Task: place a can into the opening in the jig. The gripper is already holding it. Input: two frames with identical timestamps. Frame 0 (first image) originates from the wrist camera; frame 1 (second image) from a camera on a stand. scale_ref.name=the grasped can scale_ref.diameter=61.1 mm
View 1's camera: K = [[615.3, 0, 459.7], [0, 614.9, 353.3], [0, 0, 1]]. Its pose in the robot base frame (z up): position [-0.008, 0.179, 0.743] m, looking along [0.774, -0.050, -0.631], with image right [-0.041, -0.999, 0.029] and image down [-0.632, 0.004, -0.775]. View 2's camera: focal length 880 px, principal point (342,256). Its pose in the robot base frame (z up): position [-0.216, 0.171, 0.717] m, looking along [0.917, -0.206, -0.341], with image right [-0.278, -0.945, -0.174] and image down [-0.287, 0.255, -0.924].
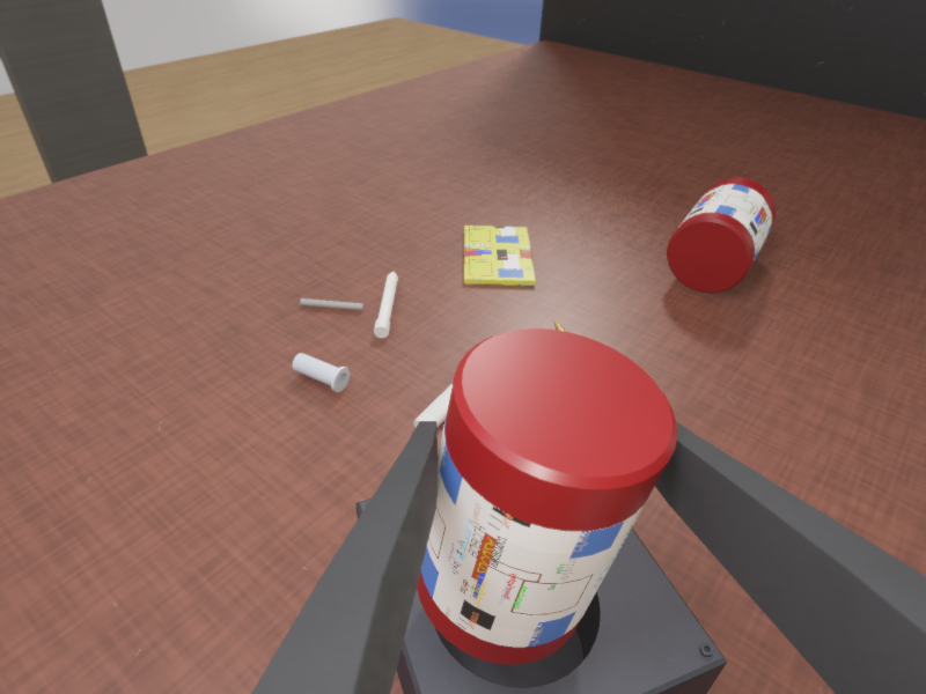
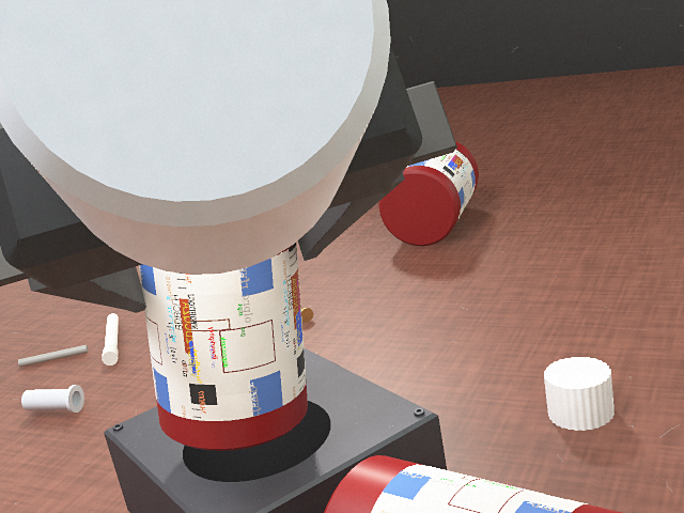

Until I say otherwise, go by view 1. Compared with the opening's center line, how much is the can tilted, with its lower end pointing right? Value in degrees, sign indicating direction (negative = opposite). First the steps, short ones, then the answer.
Lower end at (499,580)
50 mm back along its center line: (530,493)
If it were straight, that would be at (510,493)
The difference has a component of 20.3 px right
At about 3.25 px/mm, that's 20.3 / 3.25 = 6.2 mm
Its back end leans asin(6.2 / 50) = 7° that way, so its lower end points left
Answer: -7
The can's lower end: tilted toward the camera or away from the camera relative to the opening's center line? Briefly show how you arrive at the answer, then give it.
If it were straight, the can would be seen about 31° from end-on
It's seen about 33° from end-on
Its back end leans 33 - 31 = 2° away from the camera, so its lower end points toward the camera
Answer: Toward
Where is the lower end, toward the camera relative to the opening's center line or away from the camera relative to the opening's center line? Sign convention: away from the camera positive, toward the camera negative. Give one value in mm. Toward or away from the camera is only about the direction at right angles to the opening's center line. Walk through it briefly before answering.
View 1: lower end at (499,580), opening at (514,599)
View 2: lower end at (234,414), opening at (256,436)
Let g be the gap along the axis, d the offset away from view 1's camera, and s the offset to the right in view 1
s ≈ -6.6 mm
In view 1 it looks 4.9 mm out along the axis: 0.5 g + 0.87 d + 0.02 s = 4.9
In view 2 it looks 10.9 mm out along the axis: 0.87 g + 0.49 d - 0.08 s = 10.9
Solving: g = 12.8 mm, d = -1.6 mm
Answer: -1.6
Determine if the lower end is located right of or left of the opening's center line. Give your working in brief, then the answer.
Lower end at (499,580), opening at (514,599)
Gap along the axis ≈ 12.9 mm
Pushed straight in, it lands at (496,599)
Its miss has a component of 17.9 px left
Scale that way ≈ 2.69 px/mm
Offset = 17.9 / 2.69 = 6.7 mm
Answer: Left
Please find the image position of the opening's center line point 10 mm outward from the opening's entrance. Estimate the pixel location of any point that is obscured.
(517,584)
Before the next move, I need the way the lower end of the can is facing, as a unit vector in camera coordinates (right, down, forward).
[-0.16, 0.77, 0.62]
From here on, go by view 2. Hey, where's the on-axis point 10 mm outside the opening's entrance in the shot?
(251,416)
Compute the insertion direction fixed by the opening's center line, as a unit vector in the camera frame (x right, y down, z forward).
[0.17, 0.92, 0.34]
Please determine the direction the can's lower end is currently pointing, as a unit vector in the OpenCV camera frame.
[0.05, 0.95, 0.31]
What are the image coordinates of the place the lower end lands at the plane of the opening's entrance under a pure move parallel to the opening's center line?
(241,441)
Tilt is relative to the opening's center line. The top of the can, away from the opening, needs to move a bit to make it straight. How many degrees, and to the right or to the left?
7° to the left
